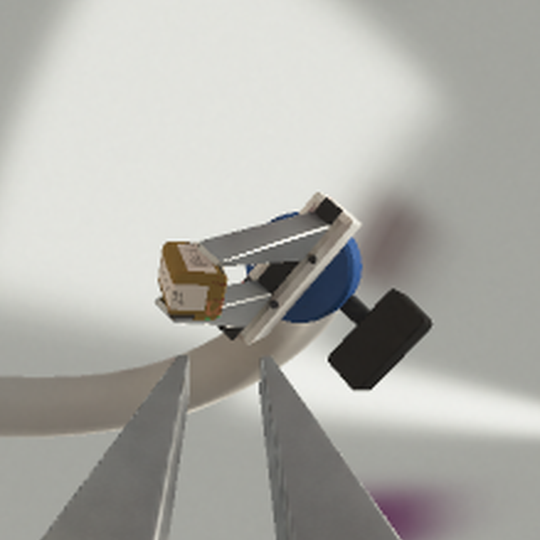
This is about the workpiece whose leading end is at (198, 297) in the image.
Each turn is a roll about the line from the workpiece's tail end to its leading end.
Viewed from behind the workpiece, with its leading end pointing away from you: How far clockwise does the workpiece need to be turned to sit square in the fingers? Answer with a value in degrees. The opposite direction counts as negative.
-28.7
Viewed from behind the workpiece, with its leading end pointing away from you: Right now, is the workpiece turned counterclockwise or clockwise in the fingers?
Clockwise
